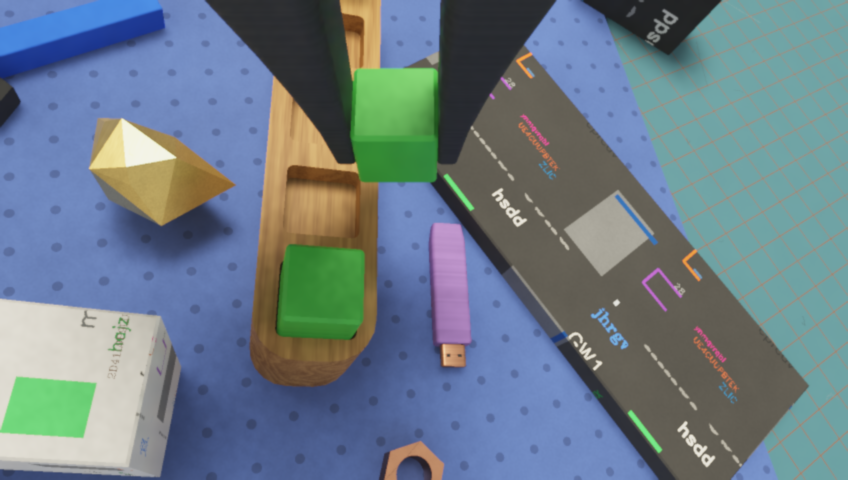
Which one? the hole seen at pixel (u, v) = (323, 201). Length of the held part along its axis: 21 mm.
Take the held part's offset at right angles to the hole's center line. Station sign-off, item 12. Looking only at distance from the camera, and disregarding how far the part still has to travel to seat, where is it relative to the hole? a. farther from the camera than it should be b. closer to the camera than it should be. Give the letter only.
a
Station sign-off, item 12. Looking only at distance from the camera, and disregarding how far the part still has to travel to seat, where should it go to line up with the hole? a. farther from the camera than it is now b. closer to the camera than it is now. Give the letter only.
b
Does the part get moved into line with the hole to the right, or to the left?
left
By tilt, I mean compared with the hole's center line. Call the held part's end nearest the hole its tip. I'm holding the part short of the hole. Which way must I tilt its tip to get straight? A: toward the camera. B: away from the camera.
A
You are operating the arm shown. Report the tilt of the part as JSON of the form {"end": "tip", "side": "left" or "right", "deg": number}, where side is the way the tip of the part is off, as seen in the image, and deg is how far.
{"end": "tip", "side": "right", "deg": 15}
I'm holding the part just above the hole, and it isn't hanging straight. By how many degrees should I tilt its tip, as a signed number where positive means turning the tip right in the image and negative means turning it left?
-15°
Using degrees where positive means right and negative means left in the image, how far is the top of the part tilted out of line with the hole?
-15°
